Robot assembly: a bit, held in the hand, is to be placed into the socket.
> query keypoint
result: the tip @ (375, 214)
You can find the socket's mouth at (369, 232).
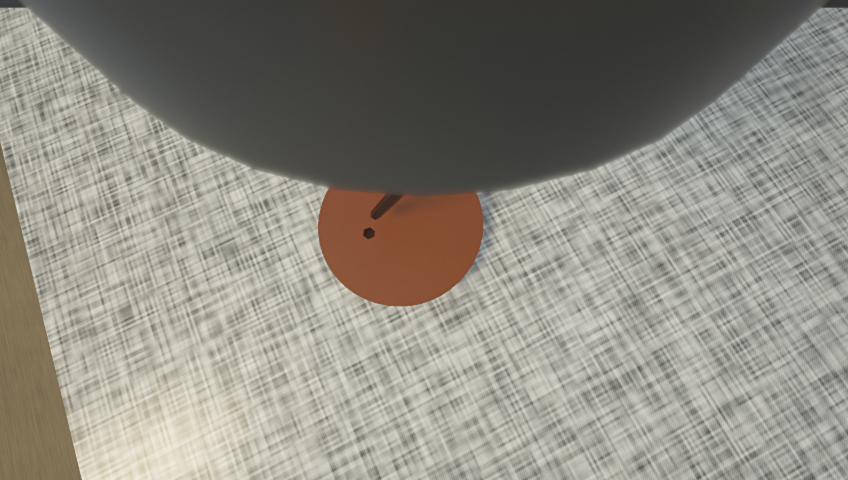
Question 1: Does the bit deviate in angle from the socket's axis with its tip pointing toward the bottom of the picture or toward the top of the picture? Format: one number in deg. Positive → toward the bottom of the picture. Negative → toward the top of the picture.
-4
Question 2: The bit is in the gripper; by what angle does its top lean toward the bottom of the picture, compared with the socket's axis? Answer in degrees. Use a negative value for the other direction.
4
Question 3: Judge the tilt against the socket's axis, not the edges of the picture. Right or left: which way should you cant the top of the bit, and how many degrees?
Left, 20 degrees
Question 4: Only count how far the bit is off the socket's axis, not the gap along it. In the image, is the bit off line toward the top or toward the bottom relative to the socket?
Toward the top
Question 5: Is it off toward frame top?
Yes
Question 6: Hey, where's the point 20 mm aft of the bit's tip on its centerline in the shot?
(383, 205)
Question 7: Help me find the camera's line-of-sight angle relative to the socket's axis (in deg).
17
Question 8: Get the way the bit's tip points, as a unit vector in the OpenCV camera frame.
[-0.32, 0.12, 0.94]
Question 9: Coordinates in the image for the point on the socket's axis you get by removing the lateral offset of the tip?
(365, 228)
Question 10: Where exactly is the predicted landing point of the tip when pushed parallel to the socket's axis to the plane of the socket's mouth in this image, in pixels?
(378, 220)
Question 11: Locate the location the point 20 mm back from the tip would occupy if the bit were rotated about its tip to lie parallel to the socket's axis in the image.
(367, 202)
